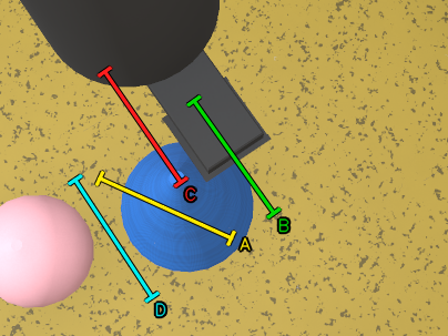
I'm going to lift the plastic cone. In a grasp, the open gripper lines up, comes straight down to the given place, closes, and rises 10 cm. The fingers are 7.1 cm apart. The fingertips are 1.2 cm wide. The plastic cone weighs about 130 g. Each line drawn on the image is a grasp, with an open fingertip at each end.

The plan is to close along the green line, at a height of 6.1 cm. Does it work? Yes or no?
No
